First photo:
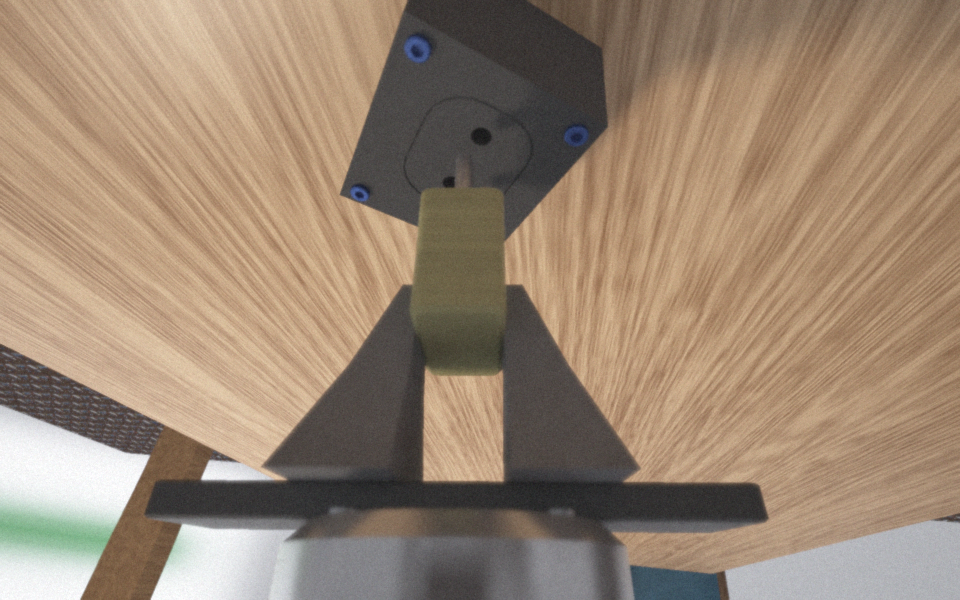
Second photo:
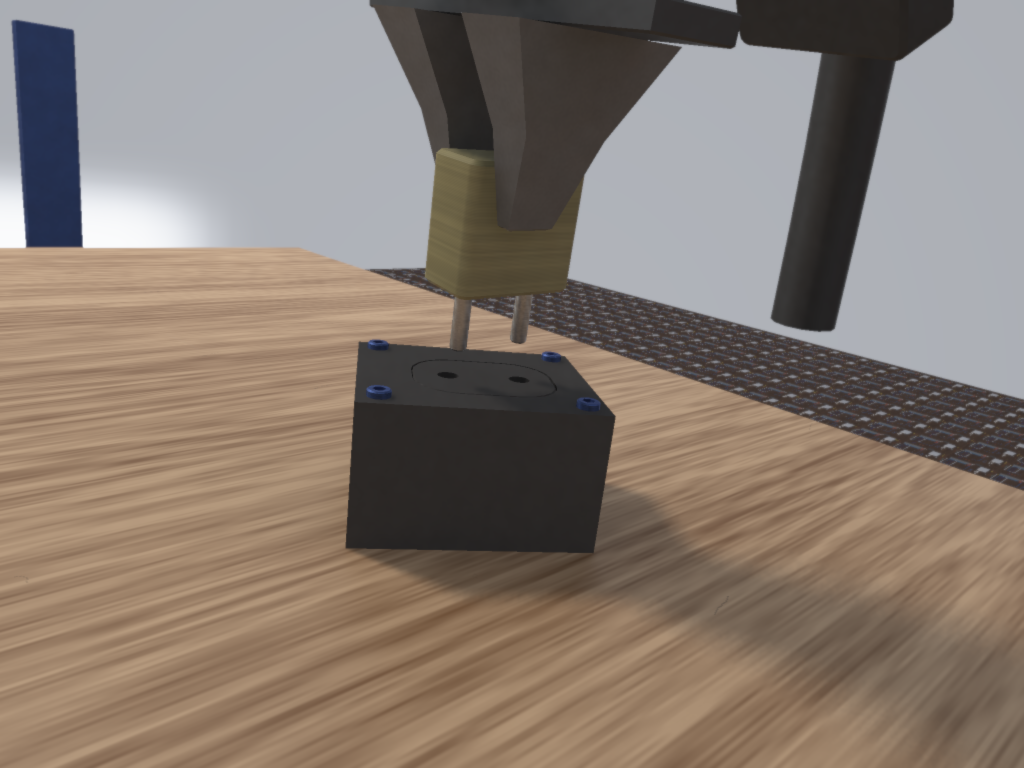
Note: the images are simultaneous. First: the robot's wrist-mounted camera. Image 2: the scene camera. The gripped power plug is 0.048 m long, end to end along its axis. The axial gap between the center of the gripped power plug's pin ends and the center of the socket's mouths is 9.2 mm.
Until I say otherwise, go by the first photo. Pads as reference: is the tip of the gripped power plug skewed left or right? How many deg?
0°
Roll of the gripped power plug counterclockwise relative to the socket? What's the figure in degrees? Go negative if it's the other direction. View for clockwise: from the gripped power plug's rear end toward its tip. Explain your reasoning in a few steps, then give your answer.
Across its tip, its midline runs from x=458, y=186 to x=474, y=186
Matched to the socket, that would run from x=459, y=183 to x=473, y=189
So it's rolled about 28° counterclockwise
Answer: 28
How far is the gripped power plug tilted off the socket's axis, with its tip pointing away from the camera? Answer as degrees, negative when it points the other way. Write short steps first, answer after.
If it were straight, the gripped power plug would be seen about 43° from end-on
It's seen about 45° from end-on
Its rear end leans 45 - 43 = 2° away from the camera, so its tip points toward the camera
Answer: -2
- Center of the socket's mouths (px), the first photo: x=465, y=161
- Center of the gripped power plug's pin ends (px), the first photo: x=466, y=186
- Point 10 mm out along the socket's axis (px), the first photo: x=461, y=186
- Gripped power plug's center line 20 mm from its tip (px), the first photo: x=464, y=246
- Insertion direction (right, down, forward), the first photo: [0.10, -0.83, 0.55]
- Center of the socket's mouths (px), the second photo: x=483, y=377
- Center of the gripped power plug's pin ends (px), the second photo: x=488, y=345
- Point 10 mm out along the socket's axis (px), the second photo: x=487, y=340
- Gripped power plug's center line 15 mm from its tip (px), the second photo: x=495, y=289
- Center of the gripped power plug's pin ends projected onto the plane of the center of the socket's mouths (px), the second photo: x=484, y=379
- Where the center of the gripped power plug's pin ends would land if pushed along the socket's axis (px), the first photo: x=470, y=163
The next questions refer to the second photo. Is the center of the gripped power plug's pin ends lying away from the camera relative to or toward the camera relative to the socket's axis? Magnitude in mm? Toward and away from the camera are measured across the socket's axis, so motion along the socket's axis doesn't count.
1.4 mm toward
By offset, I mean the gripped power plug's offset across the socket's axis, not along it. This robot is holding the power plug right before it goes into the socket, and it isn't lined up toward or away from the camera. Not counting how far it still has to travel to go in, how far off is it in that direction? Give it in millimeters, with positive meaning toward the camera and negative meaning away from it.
+1.4 mm
